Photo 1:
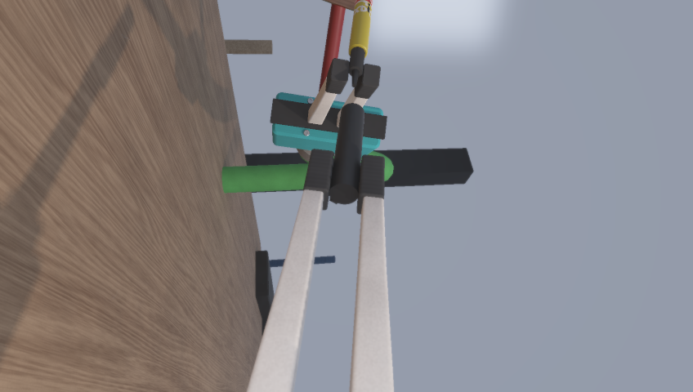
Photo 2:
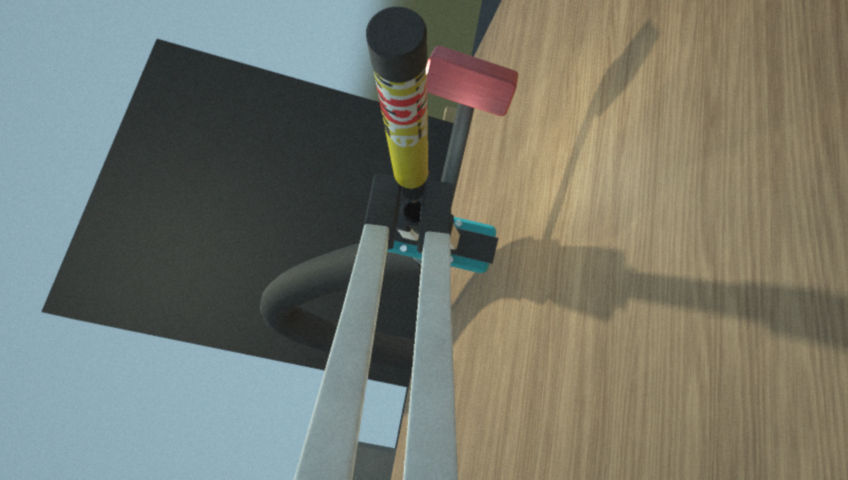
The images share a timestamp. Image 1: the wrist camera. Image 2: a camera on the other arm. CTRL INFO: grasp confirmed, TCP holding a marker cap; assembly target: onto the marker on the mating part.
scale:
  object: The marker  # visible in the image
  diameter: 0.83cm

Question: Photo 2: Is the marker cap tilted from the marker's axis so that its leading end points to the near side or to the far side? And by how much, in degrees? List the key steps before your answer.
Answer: Leading end at (414, 211)
30 mm back along its center line: (419, 219)
If it were straight, that would be at (416, 230)
The difference has a component of 10.8 px to the far side
At about 2.05 px/mm, that's 10.8 / 2.05 = 5.3 mm
Its rear end leans asin(5.3 / 30) = 10° that way, so its leading end points to the near side
Answer: near side, 10°
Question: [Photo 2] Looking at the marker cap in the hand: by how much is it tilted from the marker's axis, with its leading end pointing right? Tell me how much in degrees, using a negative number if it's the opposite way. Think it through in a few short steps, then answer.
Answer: Leading end at (414, 211)
30 mm back along its center line: (419, 219)
If it were straight, that would be at (416, 230)
The difference has a component of 4.0 px right
At about 2.13 px/mm, that's 4.0 / 2.13 = 1.9 mm
Its rear end leans asin(1.9 / 30) = 4° that way, so its leading end points left
Answer: -4
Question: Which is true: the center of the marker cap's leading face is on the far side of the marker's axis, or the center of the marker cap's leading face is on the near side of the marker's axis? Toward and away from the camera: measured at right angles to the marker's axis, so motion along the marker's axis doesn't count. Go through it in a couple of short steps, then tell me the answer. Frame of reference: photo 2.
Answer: Photo 2: leading end at (414, 211), marker at (414, 199)
Photo 1: leading end at (352, 112), marker at (354, 85)
Let g be the gap along the axis, d the offset away from photo 2's camera, and s the offset to the right in photo 2
s ≈ -0.2 mm
In photo 2 it looks 4.8 mm out along the axis: 0.32 g - 0.95 d = 4.8
In photo 1 it looks 13.0 mm out along the axis: 0.66 g - 0.7 d - 0.25 s = 13.0
Solving: g = 22.2 mm, d = 2.4 mm
Answer: far side
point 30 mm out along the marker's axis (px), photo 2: (416, 222)
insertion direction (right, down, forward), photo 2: [-0.01, -0.24, -0.97]
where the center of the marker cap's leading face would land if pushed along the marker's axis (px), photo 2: (412, 194)
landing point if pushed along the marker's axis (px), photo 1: (356, 82)
